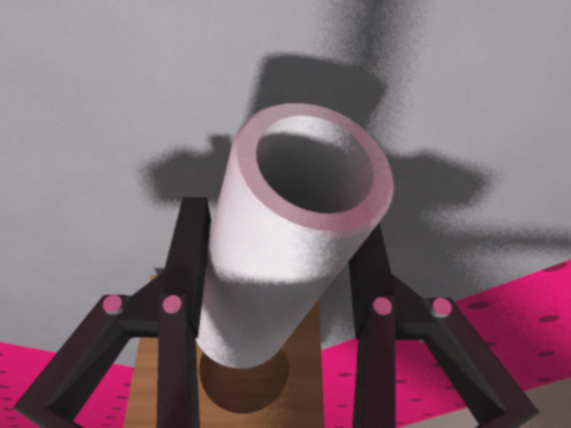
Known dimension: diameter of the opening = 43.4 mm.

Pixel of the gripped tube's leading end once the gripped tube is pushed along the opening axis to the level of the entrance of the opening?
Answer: [246, 353]

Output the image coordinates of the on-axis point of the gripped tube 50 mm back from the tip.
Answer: [266, 263]

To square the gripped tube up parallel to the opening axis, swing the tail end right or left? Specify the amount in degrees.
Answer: left, 13°

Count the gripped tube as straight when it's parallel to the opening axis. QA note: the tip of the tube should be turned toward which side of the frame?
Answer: Right

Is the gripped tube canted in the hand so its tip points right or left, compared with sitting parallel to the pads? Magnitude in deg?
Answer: left, 13°

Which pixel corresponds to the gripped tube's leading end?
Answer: [240, 318]

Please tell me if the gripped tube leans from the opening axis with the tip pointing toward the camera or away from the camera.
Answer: away

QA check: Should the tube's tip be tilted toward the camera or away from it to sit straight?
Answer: The tip should be tilted 3° toward the camera.

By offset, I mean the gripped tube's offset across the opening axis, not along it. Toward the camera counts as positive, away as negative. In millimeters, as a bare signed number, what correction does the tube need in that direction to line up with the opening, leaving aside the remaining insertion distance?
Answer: 5.2

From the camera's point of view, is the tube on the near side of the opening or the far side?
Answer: The far side.

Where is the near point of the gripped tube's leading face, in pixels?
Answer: [248, 367]

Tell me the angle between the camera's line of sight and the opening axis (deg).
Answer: 16°

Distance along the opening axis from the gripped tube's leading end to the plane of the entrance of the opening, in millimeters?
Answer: 46.5 mm

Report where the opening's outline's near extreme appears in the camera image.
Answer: [252, 412]

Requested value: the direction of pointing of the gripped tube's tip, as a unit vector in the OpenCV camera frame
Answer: [-0.23, 0.57, 0.79]

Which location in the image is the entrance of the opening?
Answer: [244, 364]
